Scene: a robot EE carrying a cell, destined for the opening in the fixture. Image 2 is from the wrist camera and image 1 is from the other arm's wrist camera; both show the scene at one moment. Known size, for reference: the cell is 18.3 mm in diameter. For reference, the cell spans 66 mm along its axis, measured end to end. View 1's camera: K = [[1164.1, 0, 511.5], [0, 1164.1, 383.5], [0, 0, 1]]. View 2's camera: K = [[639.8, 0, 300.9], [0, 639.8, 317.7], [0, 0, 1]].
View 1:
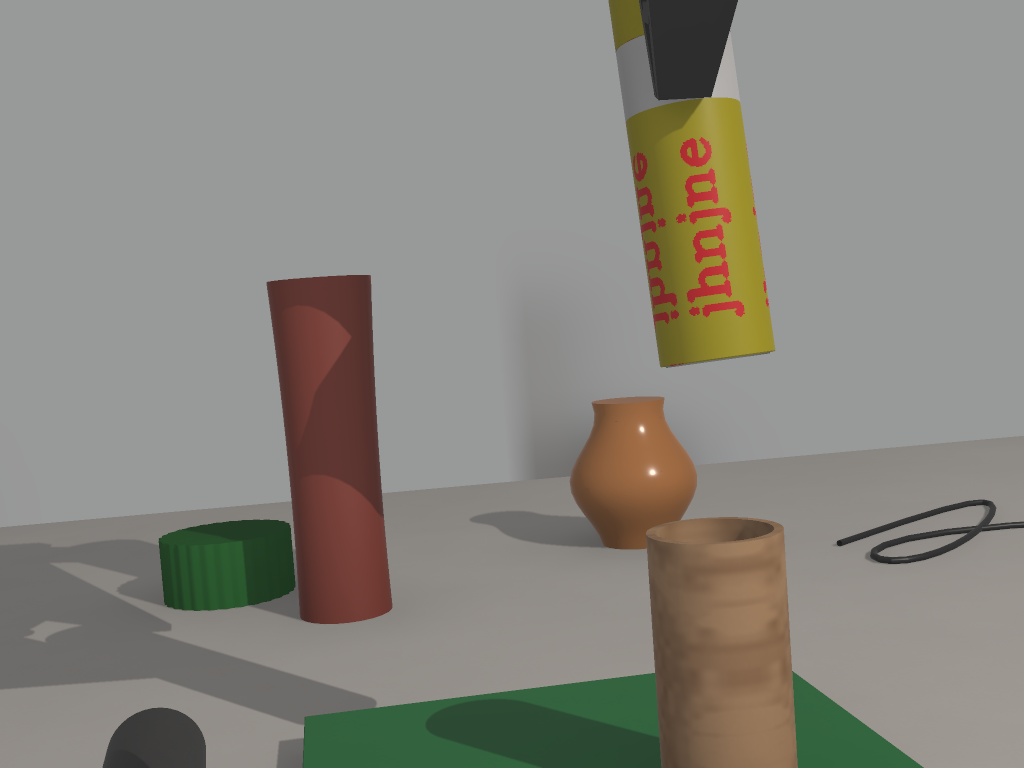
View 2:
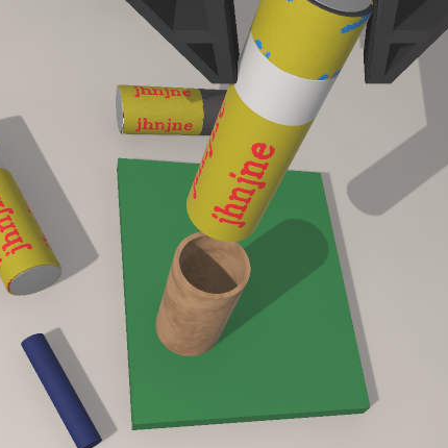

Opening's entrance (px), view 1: (714, 530)
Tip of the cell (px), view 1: (717, 360)
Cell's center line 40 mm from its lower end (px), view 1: (682, 112)
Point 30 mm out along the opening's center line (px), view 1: (702, 347)
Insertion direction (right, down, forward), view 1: [0.07, 1.00, 0.06]
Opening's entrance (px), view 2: (212, 264)
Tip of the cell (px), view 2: (222, 212)
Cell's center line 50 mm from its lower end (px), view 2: (296, 49)
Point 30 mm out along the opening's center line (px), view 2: (236, 203)
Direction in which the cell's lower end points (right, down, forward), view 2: [-0.37, 0.48, 0.80]
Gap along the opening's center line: 27.8 mm
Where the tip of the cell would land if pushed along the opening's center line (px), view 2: (202, 267)
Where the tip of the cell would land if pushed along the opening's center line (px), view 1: (728, 532)
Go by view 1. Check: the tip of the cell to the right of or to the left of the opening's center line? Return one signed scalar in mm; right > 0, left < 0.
2.2
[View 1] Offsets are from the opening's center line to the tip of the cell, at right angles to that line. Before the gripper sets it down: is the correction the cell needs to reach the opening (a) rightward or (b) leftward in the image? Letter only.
b
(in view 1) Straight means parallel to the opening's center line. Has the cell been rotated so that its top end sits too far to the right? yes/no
no
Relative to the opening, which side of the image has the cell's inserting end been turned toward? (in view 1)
Right
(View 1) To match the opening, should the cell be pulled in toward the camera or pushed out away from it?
Pushed out
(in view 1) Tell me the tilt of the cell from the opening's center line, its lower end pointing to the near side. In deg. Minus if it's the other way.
3.1
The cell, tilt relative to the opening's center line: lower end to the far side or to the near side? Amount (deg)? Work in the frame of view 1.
Near side, 3.1°
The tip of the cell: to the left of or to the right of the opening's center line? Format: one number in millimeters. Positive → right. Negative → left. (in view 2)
-2.5
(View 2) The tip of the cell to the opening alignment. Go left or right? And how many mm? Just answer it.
Right, 2.5 mm
